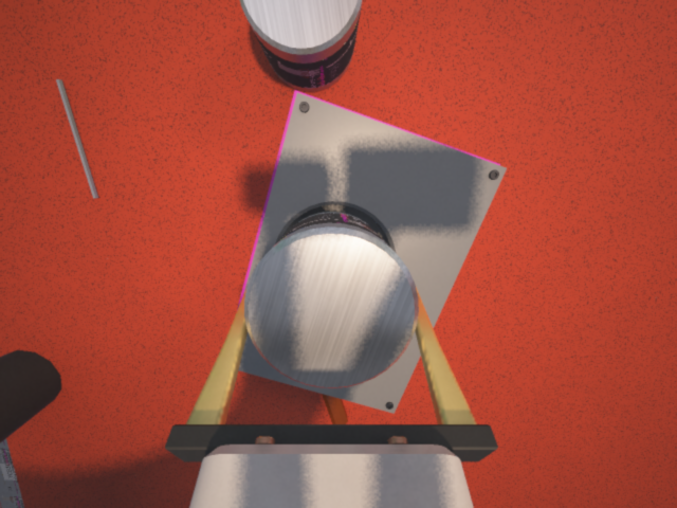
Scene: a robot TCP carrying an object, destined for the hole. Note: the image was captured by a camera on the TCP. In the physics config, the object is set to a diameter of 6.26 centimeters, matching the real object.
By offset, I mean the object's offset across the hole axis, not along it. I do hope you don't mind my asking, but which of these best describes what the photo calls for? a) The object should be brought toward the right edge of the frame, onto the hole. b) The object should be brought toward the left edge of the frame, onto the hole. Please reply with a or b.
a
